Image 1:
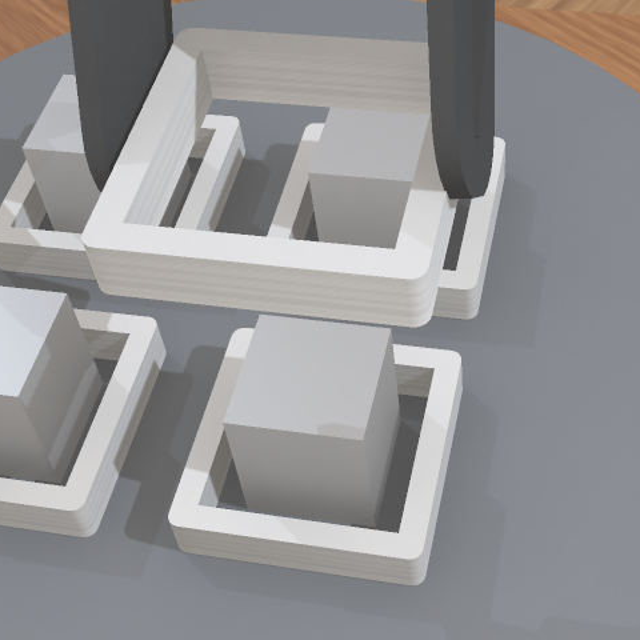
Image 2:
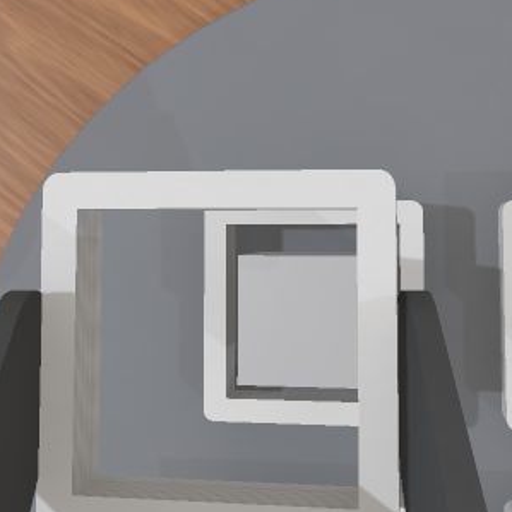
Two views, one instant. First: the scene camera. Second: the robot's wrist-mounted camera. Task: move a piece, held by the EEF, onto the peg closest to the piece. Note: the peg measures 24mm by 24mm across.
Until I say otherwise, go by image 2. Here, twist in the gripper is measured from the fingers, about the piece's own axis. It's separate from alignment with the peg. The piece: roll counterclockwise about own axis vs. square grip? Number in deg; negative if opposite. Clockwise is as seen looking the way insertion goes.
0
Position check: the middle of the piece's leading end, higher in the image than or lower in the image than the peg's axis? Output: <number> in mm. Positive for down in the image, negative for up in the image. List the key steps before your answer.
Leading end at [228, 343], peg at [301, 321]
Gap along the axis ≈ 45.3 mm
Pushed straight on, it lands at [278, 312]
Its miss has a component of 8.6 px up in the image
Scale that way ≈ 5.46 px/mm
Offset = 8.6 / 5.46 = 1.6 mm
=> -1.6
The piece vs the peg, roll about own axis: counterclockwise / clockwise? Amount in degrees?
0 degrees
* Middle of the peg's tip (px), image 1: [309, 374]
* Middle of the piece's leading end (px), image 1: [298, 190]
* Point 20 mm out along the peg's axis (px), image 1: [294, 297]
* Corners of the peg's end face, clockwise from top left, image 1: [259, 314], [391, 328], [363, 440], [222, 422]
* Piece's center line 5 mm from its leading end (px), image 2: [220, 348]
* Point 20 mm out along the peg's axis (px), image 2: [286, 333]
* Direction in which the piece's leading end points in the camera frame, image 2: [0.16, 0.08, 0.98]
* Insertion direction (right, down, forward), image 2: [0.16, 0.07, 0.99]
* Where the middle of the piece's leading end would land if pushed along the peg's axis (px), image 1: [331, 384]
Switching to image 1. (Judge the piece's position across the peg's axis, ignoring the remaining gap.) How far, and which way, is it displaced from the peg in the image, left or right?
3.5 mm right
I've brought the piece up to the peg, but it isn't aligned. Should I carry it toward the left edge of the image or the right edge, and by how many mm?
The left edge, 3.5 mm
